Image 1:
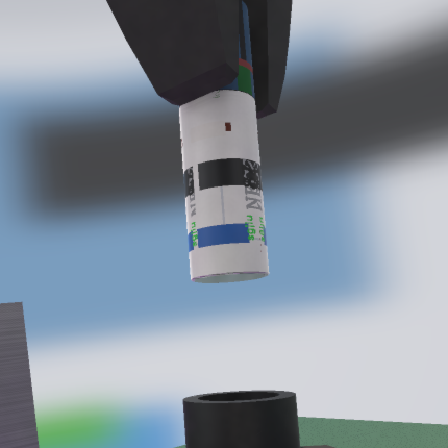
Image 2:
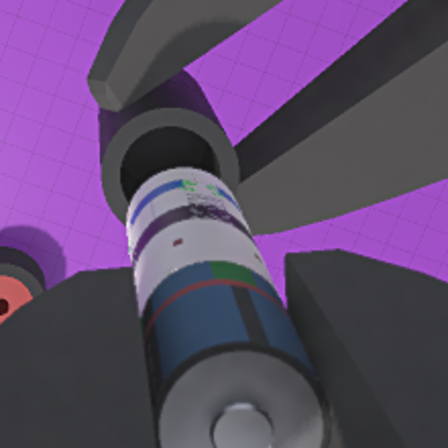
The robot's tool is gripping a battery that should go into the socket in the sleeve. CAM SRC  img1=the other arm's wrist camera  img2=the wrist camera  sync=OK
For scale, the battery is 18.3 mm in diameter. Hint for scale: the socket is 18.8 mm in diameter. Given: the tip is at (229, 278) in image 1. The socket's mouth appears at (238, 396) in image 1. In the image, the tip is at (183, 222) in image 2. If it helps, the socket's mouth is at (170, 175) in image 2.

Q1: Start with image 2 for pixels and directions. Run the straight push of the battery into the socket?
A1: Yes. It's lined up and straight, so guide it straight in.
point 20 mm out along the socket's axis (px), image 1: (232, 309)
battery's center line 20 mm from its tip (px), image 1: (223, 195)
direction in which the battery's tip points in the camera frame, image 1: [0.06, 0.99, -0.08]
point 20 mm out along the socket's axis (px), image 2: (179, 208)
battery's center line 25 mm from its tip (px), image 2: (199, 280)
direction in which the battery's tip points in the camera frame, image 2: [0.01, -0.12, 0.99]
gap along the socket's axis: 27.3 mm
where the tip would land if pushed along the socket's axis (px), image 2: (170, 175)
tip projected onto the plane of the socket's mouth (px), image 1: (238, 396)
